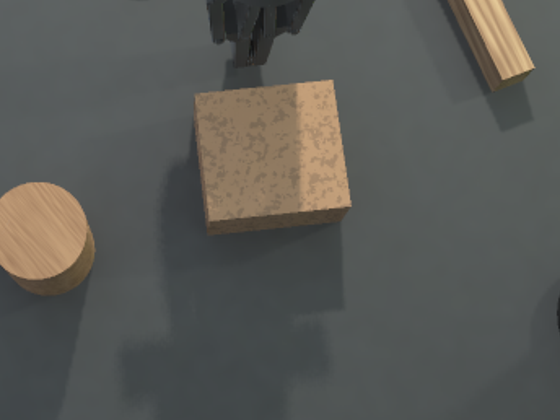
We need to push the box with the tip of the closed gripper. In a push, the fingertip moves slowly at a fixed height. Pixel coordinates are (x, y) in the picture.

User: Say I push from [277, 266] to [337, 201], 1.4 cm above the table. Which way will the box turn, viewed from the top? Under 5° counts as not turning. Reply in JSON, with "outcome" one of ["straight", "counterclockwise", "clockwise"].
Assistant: {"outcome": "counterclockwise"}
